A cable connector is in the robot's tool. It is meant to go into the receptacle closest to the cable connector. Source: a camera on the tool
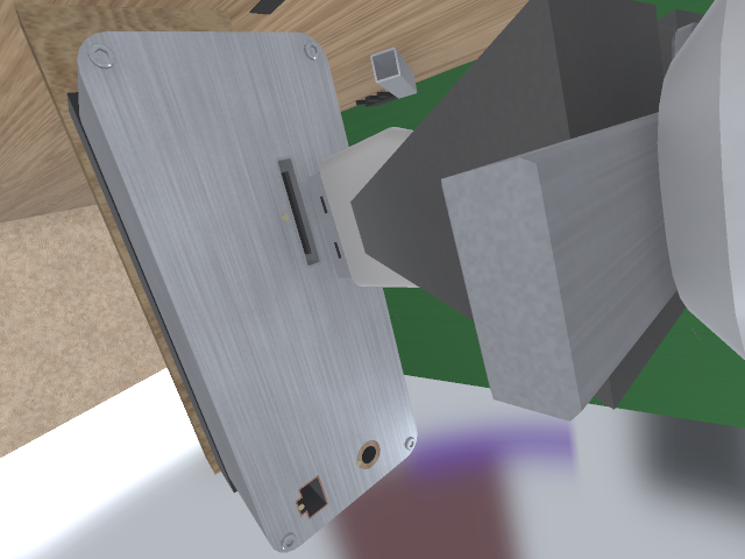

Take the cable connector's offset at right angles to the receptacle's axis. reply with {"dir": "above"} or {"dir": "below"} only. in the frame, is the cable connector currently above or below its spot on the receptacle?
{"dir": "below"}

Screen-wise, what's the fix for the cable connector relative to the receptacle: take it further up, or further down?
Take it further up on the screen.

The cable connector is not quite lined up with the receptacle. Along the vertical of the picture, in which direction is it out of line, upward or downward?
Downward

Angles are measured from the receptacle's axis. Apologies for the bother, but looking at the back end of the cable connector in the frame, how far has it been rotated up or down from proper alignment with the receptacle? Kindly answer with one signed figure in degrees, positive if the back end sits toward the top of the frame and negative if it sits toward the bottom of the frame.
+4°

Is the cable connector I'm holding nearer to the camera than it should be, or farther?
It's farther than it should be.

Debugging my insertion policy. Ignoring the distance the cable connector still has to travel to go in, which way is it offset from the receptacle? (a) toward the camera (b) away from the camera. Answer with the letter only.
b
